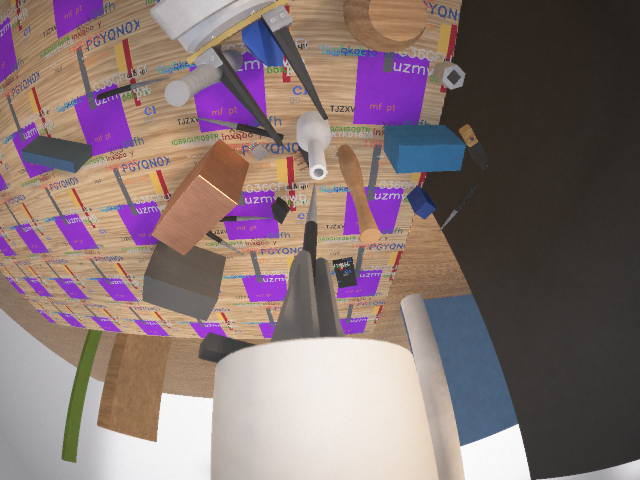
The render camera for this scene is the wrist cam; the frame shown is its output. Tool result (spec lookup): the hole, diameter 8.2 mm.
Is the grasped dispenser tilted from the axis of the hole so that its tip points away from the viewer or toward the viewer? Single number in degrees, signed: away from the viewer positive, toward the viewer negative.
4
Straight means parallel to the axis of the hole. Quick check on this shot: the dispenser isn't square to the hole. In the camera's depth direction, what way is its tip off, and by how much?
Away from the camera, 4°
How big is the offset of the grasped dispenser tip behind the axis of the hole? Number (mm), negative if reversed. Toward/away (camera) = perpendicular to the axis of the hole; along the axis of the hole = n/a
-0.5
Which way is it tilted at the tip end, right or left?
right
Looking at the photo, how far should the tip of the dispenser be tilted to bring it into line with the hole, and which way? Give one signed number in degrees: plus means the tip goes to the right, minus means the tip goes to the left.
-5°
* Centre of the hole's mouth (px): [318, 172]
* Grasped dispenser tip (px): [314, 183]
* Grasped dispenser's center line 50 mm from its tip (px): [311, 225]
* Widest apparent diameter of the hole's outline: 10 px
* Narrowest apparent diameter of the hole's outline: 9 px
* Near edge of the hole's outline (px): [318, 168]
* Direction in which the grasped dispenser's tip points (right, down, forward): [0.01, -0.70, 0.72]
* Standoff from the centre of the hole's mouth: 16.3 mm
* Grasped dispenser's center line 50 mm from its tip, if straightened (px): [319, 228]
